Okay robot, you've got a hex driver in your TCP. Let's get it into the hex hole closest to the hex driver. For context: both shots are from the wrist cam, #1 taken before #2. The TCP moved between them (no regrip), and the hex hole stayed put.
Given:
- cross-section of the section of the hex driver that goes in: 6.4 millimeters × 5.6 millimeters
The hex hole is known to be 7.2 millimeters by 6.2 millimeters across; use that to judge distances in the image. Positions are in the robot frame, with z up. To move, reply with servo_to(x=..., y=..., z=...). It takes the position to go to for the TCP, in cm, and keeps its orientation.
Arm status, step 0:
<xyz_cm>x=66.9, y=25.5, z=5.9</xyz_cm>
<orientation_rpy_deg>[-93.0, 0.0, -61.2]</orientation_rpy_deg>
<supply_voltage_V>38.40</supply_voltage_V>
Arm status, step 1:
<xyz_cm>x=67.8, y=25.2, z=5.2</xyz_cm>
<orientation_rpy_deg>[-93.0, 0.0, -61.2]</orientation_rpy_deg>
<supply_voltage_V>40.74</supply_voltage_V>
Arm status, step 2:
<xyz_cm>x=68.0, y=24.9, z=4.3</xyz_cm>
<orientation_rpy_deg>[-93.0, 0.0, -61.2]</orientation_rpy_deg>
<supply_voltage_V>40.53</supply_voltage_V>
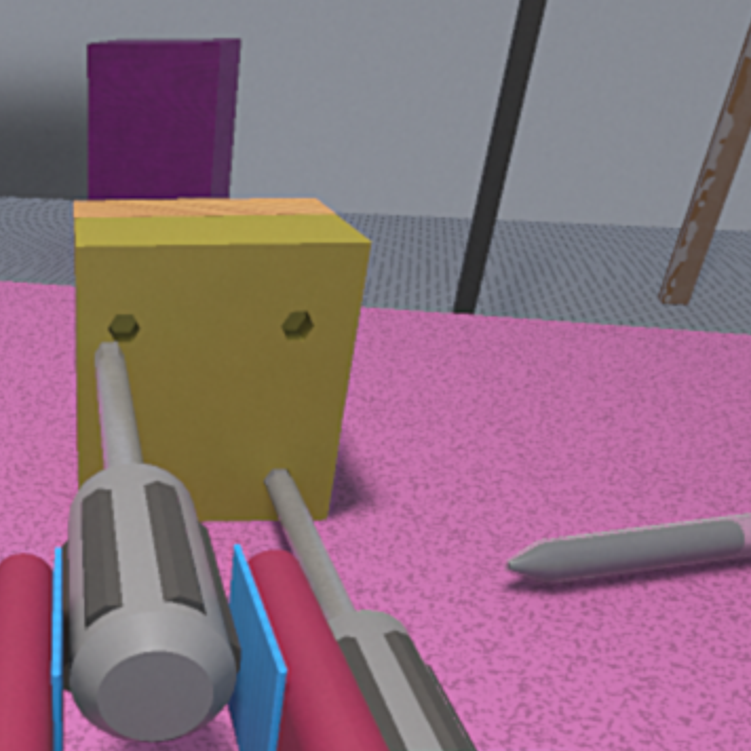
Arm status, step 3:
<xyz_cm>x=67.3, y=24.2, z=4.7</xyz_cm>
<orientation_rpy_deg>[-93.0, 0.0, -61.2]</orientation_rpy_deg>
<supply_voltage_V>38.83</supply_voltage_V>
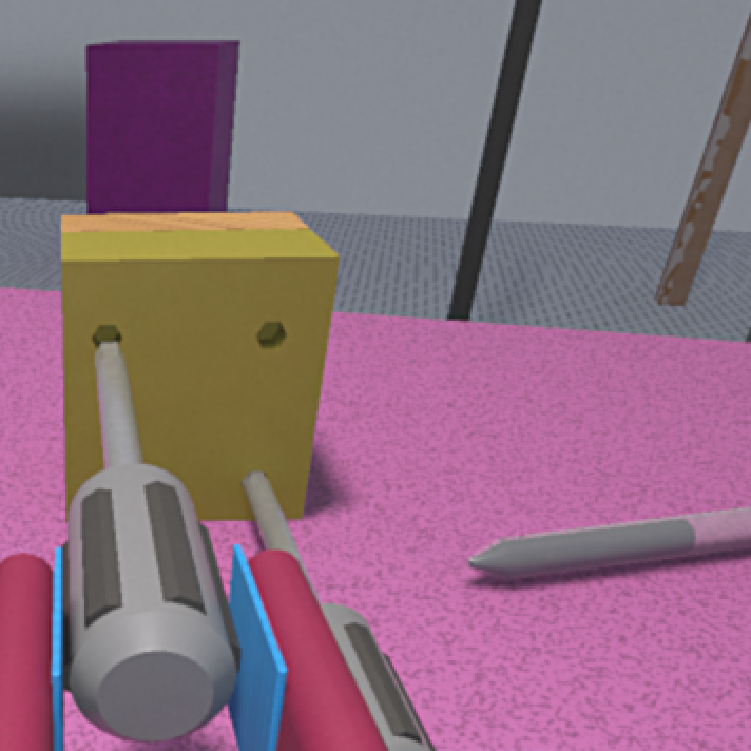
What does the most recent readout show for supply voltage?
38.83 V
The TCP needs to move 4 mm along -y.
servo_to(x=67.3, y=23.8, z=4.7)
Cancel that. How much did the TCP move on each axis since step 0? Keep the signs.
x=0.4, y=-1.3, z=-1.2
